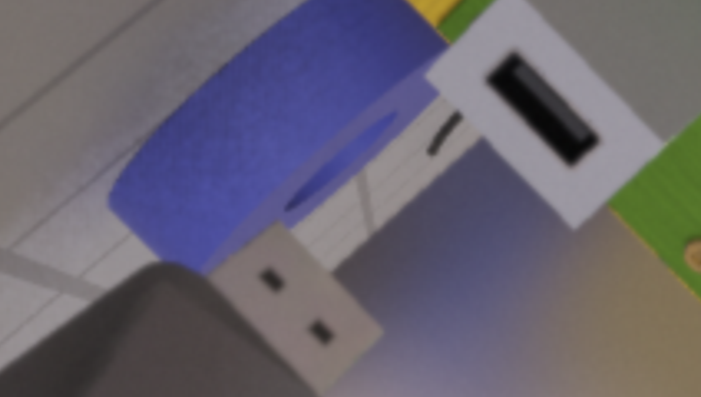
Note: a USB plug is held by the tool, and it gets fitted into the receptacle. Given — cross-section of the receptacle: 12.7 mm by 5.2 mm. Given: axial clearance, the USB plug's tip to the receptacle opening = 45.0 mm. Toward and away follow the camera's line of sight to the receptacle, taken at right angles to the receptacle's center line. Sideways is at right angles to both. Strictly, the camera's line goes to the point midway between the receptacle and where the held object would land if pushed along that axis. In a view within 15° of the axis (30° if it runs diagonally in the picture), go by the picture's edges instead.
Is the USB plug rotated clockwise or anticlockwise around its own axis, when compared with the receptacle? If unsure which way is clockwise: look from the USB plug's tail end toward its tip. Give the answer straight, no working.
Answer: clockwise
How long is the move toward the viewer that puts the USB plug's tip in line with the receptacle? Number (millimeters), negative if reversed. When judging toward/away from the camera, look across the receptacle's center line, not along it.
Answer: -1.0
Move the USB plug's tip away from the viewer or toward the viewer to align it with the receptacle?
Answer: away
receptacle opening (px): [543, 109]
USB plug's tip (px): [314, 289]
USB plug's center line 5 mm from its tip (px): [282, 318]
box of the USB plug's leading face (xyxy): [242, 216, 386, 360]
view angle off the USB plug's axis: 38 deg
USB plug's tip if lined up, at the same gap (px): [300, 289]
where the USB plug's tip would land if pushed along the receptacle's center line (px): [554, 109]
